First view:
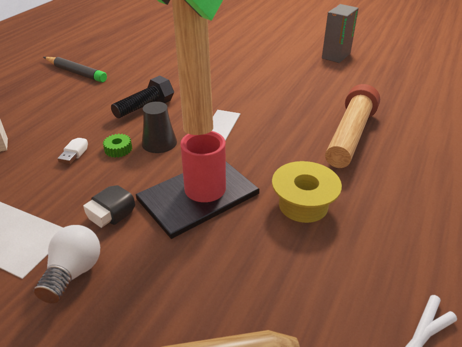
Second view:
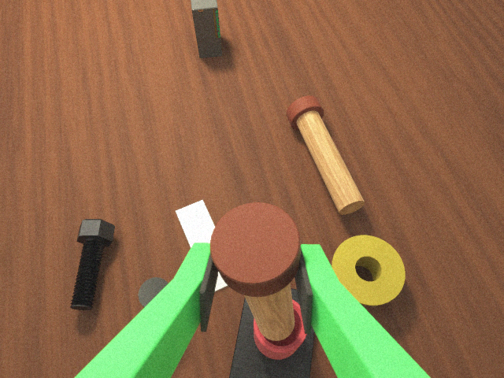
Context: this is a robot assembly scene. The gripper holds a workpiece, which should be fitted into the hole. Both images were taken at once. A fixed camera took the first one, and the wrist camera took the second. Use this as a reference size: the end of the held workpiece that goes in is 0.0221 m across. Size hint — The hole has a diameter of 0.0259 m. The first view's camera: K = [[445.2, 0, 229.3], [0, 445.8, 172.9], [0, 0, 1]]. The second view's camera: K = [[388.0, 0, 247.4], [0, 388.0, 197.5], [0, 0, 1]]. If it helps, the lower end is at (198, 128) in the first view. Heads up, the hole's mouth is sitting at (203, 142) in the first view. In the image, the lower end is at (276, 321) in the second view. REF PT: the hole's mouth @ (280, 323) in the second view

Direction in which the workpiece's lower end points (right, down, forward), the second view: [0.13, 0.53, 0.84]
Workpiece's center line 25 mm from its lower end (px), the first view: (196, 96)
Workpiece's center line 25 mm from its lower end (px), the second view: (272, 309)
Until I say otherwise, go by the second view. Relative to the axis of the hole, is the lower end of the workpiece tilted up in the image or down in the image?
Down
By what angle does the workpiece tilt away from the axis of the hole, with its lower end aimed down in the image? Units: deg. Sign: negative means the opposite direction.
5
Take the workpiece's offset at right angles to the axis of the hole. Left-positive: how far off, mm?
3.6 mm
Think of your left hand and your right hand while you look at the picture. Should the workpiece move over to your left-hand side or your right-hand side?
It should move over to the right-hand side.
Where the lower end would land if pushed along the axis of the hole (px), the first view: (199, 140)
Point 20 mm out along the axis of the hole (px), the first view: (201, 119)
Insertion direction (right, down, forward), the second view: [0.02, 0.46, 0.89]
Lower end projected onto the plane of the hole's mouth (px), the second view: (275, 324)
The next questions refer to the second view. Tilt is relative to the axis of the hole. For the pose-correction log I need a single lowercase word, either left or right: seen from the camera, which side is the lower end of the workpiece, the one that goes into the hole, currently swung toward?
right
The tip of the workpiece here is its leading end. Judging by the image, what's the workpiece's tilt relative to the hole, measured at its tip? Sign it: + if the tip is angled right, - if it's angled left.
7°
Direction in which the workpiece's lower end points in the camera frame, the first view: [0.03, 0.86, 0.51]
